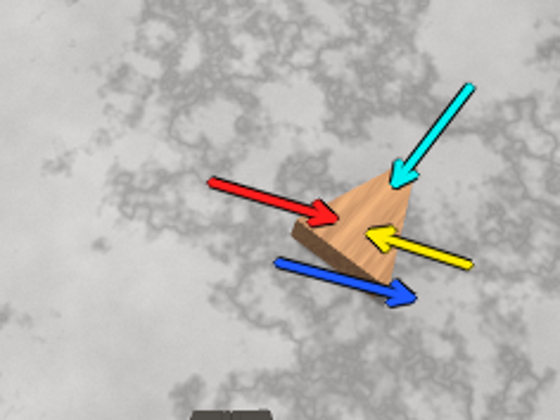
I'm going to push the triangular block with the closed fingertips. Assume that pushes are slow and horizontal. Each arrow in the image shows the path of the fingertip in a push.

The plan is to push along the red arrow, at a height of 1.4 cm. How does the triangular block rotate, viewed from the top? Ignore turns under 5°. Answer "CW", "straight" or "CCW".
CCW
